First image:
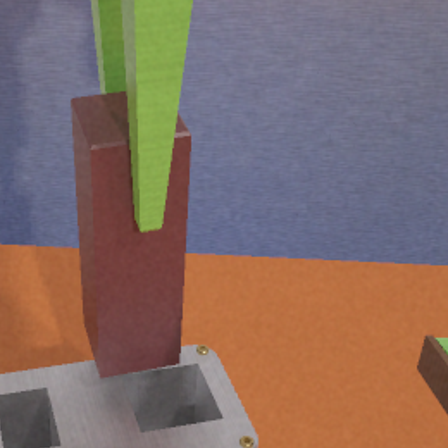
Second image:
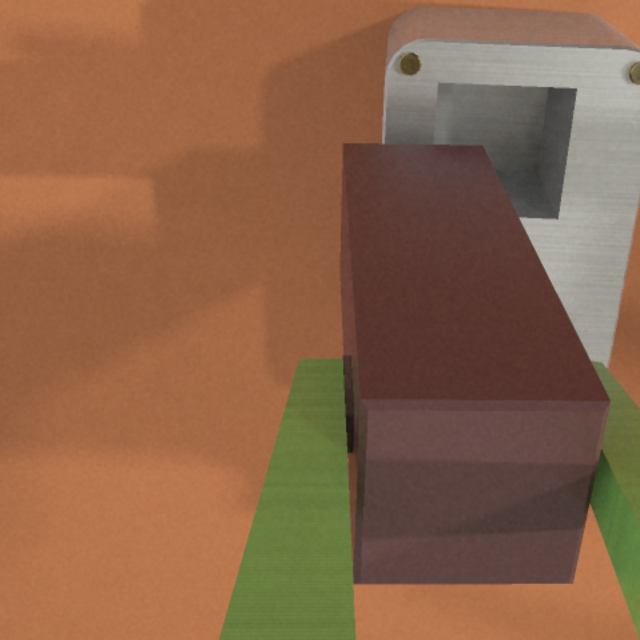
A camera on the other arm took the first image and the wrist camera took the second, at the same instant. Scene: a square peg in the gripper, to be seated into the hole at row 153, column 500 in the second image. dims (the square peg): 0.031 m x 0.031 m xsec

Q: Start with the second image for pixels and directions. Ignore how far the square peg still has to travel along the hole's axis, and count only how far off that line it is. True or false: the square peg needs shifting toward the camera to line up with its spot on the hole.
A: True

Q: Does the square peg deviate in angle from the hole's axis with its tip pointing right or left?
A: Left

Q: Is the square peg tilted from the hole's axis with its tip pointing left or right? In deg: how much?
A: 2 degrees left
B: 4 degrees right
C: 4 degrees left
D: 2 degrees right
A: C

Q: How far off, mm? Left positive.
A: 23 mm

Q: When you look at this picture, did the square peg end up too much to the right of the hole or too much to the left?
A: left
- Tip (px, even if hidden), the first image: x=130, y=344
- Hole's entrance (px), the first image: x=170, y=396
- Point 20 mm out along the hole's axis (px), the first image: x=172, y=356
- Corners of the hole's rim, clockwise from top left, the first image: x=121, y=375, x=198, y=363, x=223, y=418, x=140, y=432
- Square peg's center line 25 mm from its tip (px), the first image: x=130, y=297
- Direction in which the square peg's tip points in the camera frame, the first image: [0.04, 0.74, 0.67]
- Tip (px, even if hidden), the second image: x=408, y=208
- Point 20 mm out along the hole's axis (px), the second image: x=509, y=180
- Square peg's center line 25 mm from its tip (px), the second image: x=419, y=254
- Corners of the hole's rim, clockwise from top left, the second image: x=438, y=82, x=577, y=88, x=558, y=219, x=428, y=213
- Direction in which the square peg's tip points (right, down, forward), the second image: [-0.03, -0.49, 0.87]
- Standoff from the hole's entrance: 11 mm
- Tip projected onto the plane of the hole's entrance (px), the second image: x=408, y=192
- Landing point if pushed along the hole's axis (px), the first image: x=130, y=364

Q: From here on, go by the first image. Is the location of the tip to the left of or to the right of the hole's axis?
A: Left

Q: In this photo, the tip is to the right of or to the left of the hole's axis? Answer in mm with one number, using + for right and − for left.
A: -16
